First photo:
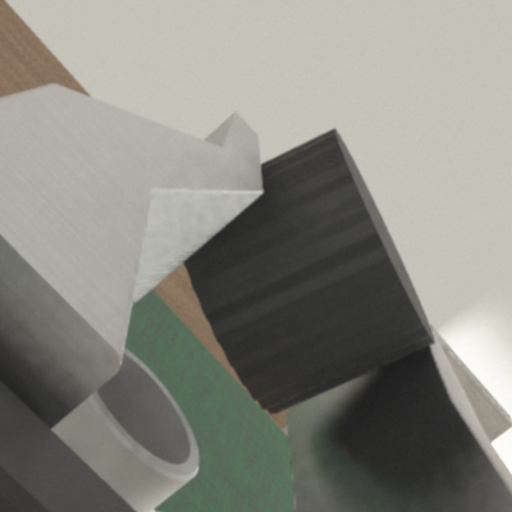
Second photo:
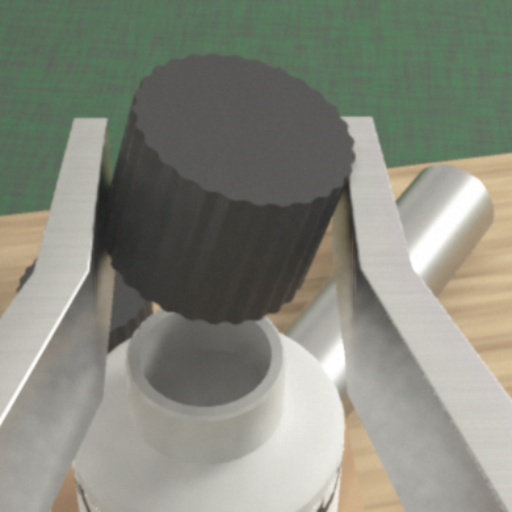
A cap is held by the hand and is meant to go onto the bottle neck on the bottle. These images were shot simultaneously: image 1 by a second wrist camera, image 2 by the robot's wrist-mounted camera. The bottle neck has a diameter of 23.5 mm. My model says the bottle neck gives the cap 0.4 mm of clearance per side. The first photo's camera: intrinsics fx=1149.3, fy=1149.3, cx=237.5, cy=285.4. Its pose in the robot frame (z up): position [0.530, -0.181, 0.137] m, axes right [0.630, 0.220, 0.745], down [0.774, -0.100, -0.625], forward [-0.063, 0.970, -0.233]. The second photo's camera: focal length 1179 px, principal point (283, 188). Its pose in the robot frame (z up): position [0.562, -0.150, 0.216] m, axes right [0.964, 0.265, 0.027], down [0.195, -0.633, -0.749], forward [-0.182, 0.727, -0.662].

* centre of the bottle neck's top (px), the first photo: (139, 402)
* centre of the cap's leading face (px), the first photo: (228, 308)
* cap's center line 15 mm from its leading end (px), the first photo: (332, 260)
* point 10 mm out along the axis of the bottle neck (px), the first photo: (196, 354)
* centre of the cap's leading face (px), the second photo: (205, 243)
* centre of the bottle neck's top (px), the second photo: (206, 354)
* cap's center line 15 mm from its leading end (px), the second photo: (232, 166)
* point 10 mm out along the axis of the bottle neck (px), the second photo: (204, 307)
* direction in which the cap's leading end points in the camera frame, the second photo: [-0.28, 0.72, 0.64]
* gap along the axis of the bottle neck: 14.9 mm
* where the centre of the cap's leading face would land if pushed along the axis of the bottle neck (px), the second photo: (206, 314)
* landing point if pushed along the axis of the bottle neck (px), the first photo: (145, 377)

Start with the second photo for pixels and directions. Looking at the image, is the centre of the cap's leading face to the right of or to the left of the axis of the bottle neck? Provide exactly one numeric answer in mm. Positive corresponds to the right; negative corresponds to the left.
0.3

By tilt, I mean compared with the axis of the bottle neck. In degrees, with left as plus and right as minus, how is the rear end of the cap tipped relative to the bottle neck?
-14.9°

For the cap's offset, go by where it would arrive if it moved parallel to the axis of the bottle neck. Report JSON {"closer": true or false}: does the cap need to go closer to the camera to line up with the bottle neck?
{"closer": true}

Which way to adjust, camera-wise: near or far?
Near.

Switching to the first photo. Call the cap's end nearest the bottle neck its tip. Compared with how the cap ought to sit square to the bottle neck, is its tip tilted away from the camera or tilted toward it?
Toward it

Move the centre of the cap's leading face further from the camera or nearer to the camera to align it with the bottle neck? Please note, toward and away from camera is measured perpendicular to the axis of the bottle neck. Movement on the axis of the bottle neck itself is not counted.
nearer
